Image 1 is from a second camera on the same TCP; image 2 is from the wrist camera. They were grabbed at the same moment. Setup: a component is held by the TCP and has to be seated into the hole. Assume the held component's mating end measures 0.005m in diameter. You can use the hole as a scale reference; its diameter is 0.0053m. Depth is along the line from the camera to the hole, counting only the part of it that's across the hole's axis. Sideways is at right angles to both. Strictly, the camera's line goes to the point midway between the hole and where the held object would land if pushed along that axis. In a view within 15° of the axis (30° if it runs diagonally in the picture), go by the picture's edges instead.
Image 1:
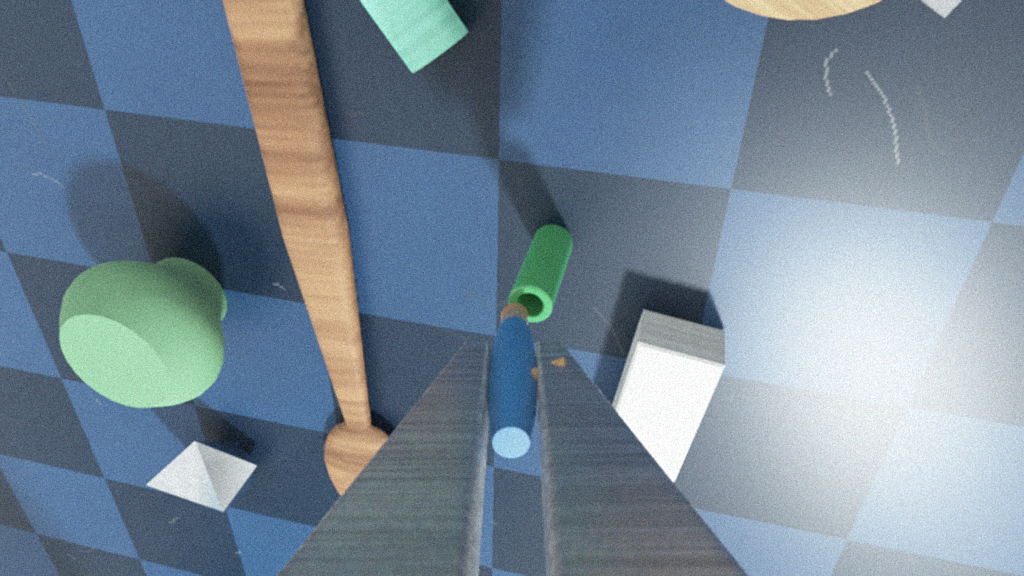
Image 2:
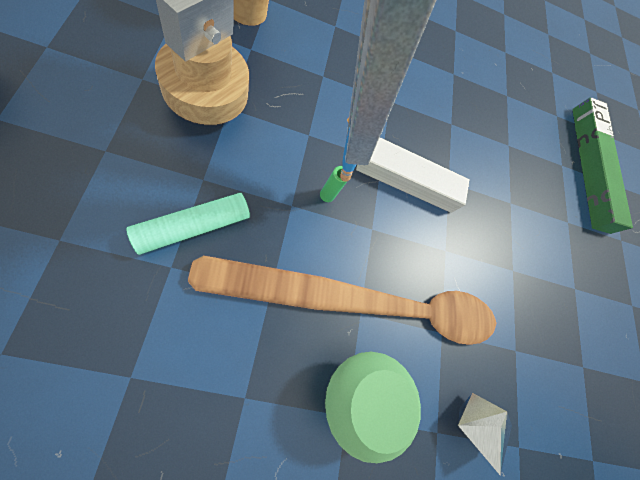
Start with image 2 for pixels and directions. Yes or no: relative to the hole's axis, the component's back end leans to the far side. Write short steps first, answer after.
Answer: Tip at [344, 178]
10 mm back along its center line: [349, 163]
If it were straight, that would be at [352, 168]
The difference has a component of 2.4 px to the far side
At about 1.83 px/mm, that's 2.4 / 1.83 = 1.3 mm
Its back end leans asin(1.3 / 10) = 7° that way, so its tip points to the near side
=> Yes
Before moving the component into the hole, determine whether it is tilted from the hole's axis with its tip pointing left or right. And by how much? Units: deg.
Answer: Right, 14°
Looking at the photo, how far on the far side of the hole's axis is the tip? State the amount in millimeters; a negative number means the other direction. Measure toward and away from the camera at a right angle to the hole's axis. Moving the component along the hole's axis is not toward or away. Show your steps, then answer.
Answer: Image 2: tip at [344, 178], hole at [342, 173]
Image 1: tip at [514, 311], hole at [529, 305]
Let g be the gap along the axis, d the offset away from image 2's camera, and s the offset to the right in image 2
s ≈ 2.5 mm
In image 2 it looks -1.3 mm out along the axis: 0.59 g + 0.81 d - 0.01 s = -1.3
In image 1 it looks -2.3 mm across the axis (right is positive): 0.99 d - 0.12 s = -2.3
Solving: g = 0.6 mm, d = -2.0 mm
=> -2.0
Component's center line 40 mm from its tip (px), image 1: [511, 436]
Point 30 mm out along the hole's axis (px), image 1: [489, 413]
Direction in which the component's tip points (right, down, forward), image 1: [0.01, -0.40, 0.92]
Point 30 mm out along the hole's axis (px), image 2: [368, 135]
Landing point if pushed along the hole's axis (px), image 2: [344, 179]
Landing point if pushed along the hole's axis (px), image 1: [515, 309]
